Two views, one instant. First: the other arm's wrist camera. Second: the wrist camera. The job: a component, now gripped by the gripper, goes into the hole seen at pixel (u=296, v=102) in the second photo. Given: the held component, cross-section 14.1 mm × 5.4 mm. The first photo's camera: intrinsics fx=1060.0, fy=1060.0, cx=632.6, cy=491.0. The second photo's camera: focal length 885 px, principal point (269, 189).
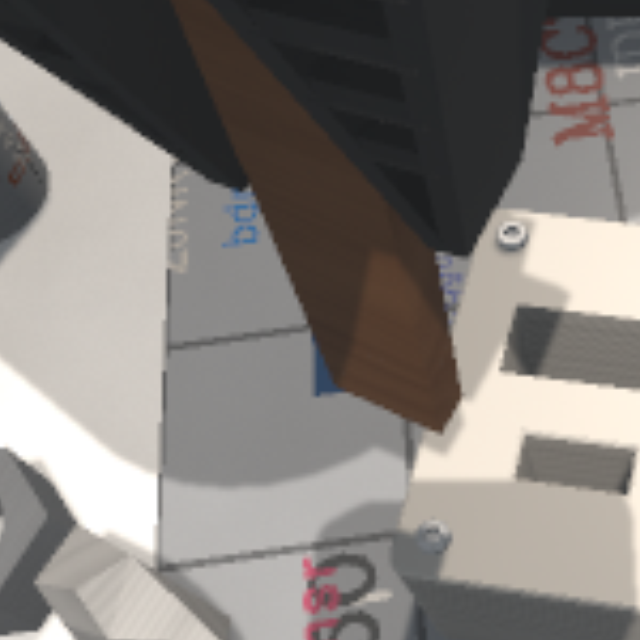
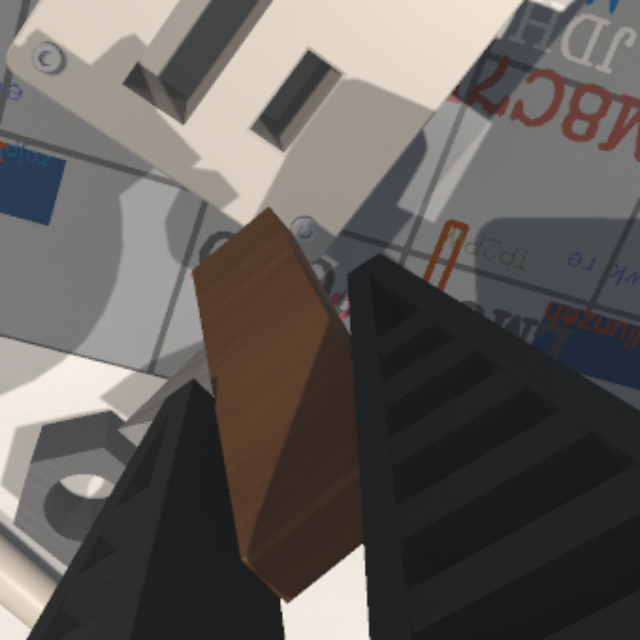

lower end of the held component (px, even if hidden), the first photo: (399, 394)
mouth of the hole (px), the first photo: (574, 462)
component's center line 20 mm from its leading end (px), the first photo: (372, 305)
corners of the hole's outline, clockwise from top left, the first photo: (523, 432), (635, 448), (627, 493), (513, 477)
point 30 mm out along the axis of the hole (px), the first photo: (551, 342)
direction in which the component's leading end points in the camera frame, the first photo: [-0.07, 0.36, 0.93]
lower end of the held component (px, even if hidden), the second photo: (242, 250)
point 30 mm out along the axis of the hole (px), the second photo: (316, 156)
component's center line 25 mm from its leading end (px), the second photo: (266, 318)
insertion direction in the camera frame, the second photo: [-0.05, -0.31, 0.95]
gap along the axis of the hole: 1.8 cm
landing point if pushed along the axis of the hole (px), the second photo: (239, 207)
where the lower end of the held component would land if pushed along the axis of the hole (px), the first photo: (431, 461)
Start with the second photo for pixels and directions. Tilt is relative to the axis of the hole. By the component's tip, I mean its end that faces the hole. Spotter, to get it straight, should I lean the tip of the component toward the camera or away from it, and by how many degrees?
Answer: Toward the camera, 3°
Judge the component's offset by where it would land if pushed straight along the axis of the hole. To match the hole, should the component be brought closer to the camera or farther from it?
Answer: Closer
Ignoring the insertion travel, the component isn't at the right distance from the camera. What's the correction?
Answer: Bring it closer to the camera.
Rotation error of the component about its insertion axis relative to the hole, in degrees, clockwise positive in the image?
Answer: +15
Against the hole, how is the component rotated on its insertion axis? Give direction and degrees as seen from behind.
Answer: Clockwise 15°
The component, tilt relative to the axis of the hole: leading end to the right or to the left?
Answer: left
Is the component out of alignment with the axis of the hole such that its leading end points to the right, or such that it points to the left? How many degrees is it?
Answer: 6 deg left
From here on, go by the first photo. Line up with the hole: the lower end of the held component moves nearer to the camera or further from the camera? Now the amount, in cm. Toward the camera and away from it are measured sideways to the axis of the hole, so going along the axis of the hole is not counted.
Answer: 0.7 cm nearer
